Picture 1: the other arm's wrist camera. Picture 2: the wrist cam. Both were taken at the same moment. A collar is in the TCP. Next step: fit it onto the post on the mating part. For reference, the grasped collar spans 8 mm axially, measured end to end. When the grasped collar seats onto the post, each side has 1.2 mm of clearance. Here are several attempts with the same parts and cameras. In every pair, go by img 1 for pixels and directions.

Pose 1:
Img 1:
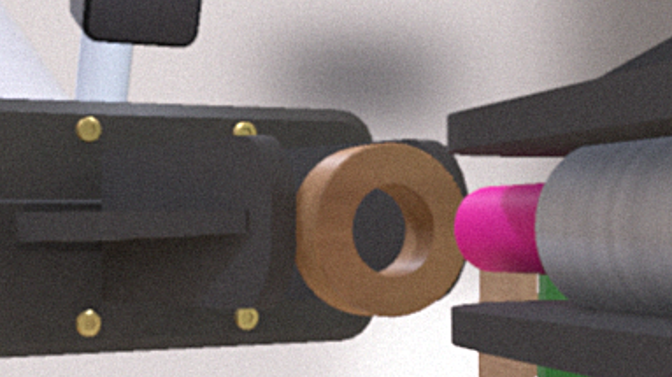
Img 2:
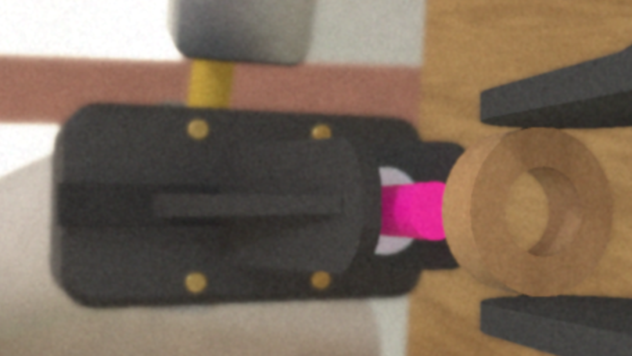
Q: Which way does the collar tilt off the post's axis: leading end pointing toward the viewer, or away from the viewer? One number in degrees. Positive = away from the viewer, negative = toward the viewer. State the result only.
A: 0
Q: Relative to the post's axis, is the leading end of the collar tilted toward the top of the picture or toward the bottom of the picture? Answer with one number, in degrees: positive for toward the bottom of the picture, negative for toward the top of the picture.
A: 0
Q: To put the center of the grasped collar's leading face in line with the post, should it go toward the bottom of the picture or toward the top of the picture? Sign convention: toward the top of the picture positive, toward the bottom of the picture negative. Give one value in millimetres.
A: 0.0
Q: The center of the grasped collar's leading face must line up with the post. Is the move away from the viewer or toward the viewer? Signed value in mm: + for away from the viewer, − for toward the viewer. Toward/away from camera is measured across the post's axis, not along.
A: 0.0
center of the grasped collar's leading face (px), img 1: [393, 230]
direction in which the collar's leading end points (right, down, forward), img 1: [0.38, -0.06, -0.92]

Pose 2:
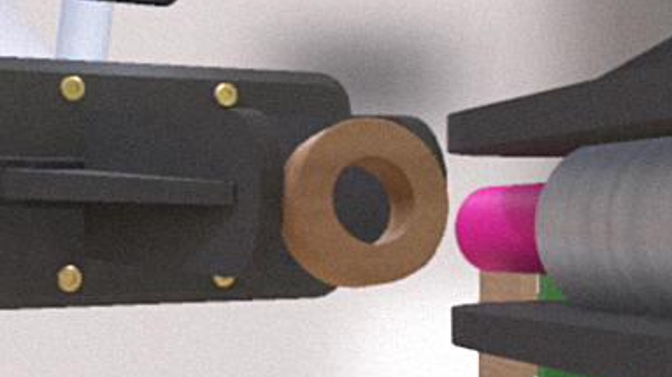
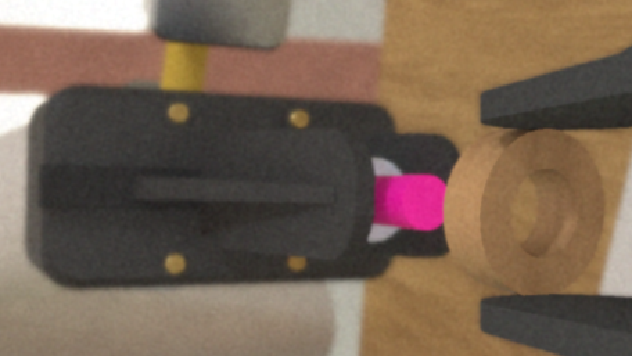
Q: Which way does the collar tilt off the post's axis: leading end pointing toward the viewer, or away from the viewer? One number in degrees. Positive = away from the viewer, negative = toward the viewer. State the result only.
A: -3
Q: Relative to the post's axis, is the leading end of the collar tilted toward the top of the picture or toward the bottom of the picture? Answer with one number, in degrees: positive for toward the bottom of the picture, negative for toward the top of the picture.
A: -6
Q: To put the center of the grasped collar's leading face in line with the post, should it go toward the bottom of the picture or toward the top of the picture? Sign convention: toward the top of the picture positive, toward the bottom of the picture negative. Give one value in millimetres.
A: -4.0
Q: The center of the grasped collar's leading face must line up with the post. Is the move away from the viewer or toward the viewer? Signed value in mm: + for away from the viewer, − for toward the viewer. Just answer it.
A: -0.2
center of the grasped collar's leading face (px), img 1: [373, 199]
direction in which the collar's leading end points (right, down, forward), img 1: [0.32, -0.17, -0.93]

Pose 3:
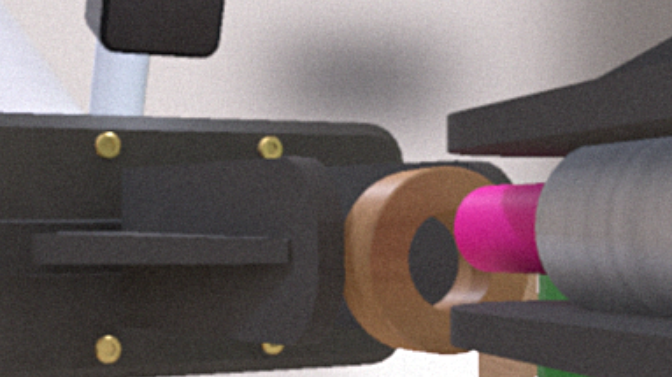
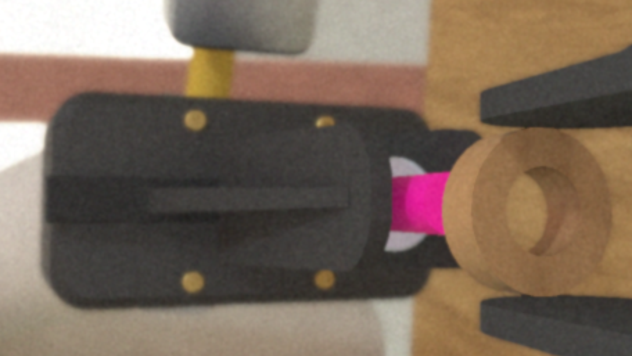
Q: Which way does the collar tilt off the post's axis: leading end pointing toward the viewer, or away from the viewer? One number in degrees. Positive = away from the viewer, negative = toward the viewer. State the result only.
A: +1
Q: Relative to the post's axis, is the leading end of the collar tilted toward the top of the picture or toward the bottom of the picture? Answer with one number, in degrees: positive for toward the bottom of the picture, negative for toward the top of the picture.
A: -1
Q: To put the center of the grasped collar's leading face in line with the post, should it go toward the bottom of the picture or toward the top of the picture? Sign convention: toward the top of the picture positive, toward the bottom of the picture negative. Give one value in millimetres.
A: +3.6
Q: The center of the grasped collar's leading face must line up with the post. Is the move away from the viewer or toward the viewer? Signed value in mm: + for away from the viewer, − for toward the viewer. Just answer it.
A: -1.4
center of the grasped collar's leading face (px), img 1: [451, 260]
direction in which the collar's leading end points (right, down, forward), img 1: [0.40, -0.08, -0.91]

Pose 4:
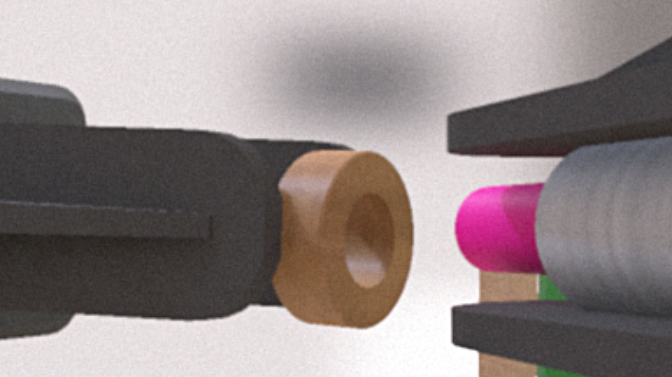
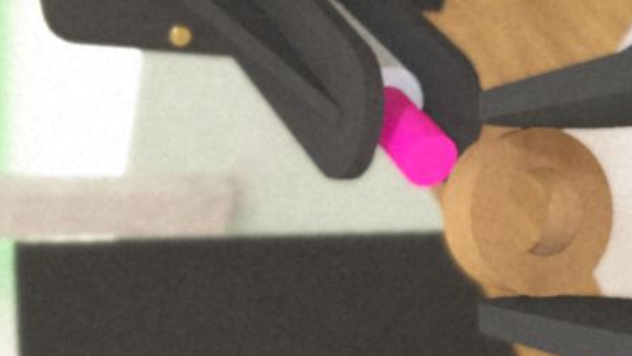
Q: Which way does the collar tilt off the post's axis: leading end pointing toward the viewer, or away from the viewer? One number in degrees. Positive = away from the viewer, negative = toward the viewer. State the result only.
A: +31
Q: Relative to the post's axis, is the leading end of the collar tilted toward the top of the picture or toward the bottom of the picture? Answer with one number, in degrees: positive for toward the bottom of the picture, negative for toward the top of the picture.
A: +2
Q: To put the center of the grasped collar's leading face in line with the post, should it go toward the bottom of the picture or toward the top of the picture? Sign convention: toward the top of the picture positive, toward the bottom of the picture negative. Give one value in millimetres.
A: +1.3
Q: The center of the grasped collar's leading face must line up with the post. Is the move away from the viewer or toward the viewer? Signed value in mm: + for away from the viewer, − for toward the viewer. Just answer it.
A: +3.9
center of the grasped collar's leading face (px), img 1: [370, 240]
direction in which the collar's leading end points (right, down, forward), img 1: [0.80, 0.00, -0.60]
